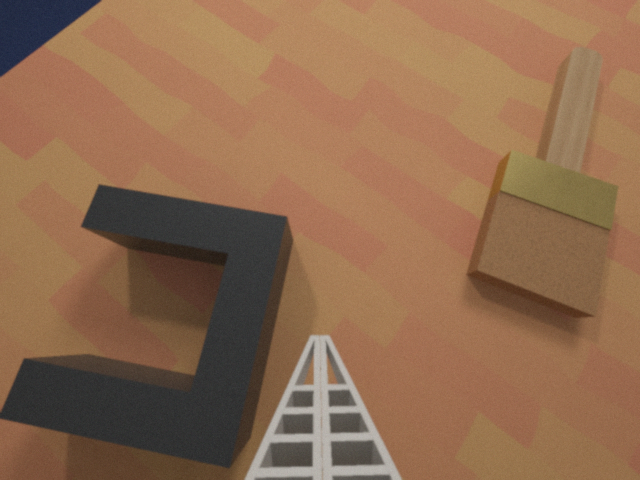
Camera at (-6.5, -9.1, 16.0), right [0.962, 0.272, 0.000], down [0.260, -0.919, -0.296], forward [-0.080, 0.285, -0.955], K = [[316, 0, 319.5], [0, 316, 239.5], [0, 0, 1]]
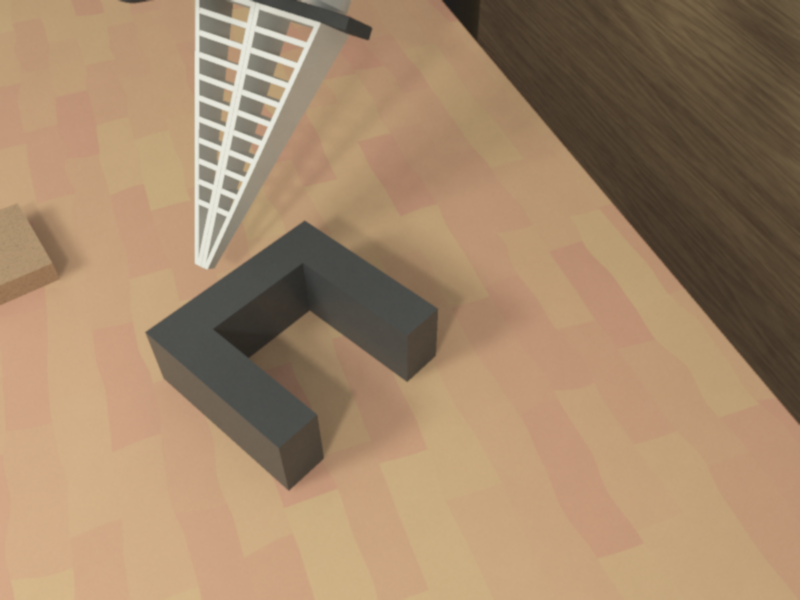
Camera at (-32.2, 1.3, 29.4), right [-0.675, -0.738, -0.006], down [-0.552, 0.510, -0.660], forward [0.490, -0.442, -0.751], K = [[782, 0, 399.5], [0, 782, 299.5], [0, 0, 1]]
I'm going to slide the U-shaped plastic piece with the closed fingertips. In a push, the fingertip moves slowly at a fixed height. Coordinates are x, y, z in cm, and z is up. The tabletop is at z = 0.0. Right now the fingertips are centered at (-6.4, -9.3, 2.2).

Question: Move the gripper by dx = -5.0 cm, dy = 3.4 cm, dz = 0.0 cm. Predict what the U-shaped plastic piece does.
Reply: It slides, and turns counterclockwise by about 25° (seen from above).

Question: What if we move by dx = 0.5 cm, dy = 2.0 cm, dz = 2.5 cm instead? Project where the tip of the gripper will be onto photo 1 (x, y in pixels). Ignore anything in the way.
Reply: (347, 289)

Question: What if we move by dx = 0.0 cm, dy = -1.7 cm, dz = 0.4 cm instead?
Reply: (308, 383)

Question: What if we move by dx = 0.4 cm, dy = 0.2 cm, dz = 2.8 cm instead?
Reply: (332, 338)
